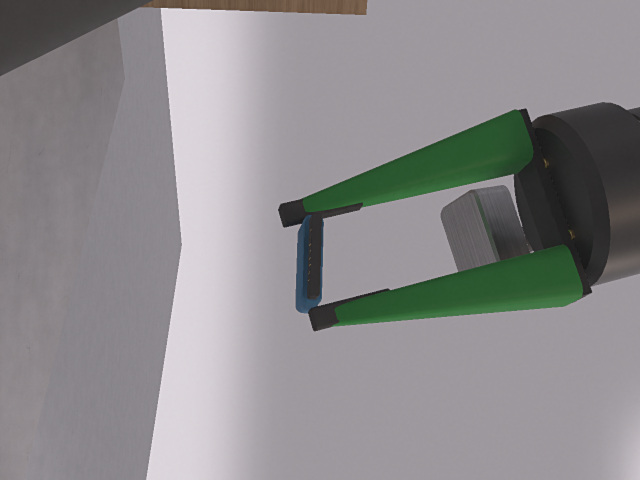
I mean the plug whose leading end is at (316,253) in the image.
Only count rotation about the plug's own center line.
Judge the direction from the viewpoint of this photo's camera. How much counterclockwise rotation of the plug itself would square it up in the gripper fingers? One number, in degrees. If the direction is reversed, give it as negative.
18
